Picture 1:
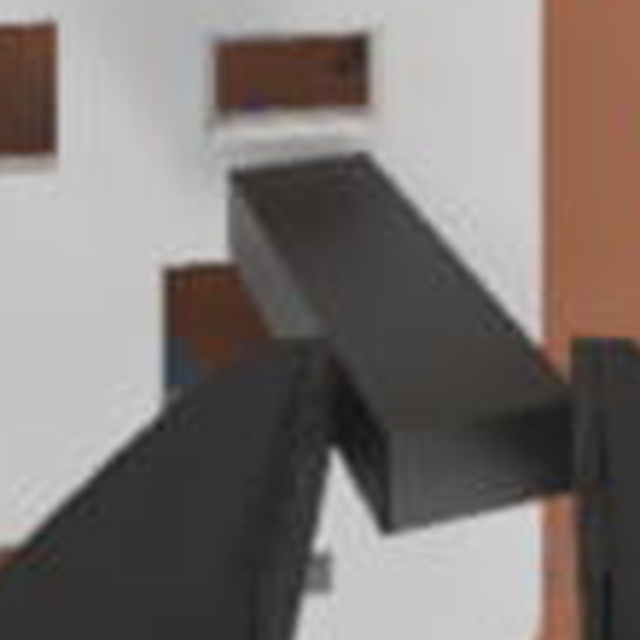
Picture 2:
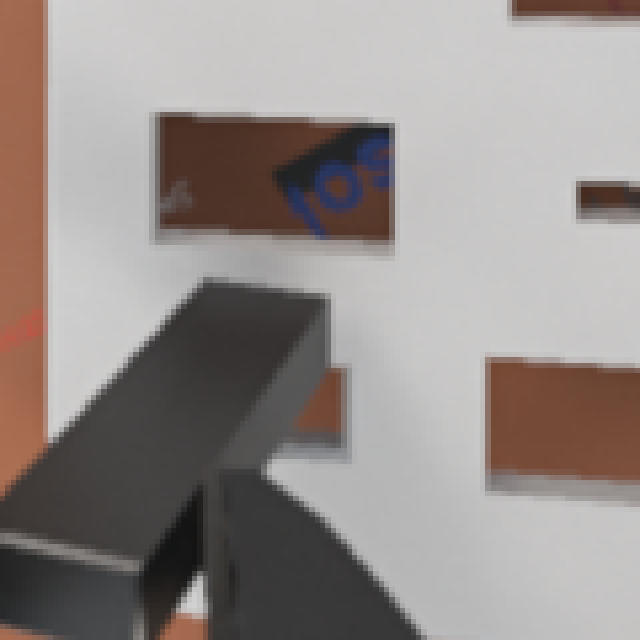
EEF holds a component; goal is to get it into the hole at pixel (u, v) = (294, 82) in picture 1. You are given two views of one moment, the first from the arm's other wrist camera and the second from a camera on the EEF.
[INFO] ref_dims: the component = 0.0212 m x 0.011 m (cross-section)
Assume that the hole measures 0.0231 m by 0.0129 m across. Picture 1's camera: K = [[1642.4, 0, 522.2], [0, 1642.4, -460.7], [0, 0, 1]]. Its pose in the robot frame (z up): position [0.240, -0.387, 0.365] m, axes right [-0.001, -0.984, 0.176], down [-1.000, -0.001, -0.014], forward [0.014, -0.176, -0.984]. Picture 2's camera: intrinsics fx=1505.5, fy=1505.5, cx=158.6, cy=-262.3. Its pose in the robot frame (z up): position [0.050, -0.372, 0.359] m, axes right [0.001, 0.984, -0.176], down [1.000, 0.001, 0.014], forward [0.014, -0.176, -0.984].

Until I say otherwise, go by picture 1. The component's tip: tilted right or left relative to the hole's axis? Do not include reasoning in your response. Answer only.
Left

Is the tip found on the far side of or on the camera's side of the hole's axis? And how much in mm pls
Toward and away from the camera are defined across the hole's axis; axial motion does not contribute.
15.6 mm to the far side

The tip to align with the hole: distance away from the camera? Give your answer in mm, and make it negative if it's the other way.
-15.6

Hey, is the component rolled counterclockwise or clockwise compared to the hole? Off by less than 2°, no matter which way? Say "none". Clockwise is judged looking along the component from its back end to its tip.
none
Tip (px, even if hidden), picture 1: (296,196)
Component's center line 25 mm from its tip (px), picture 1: (341,260)
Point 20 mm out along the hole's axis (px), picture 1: (300,128)
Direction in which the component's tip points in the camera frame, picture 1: [-0.37, 0.03, 0.93]
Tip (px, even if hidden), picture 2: (268,319)
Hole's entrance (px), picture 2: (271,407)
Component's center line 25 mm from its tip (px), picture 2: (217,385)
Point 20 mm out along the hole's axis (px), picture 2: (257,467)
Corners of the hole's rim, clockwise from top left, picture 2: (201,362), (342,373), (342,452), (201,440)
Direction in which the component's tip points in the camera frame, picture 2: [0.37, -0.03, 0.93]
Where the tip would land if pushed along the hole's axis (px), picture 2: (270,311)
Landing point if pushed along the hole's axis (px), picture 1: (295,188)
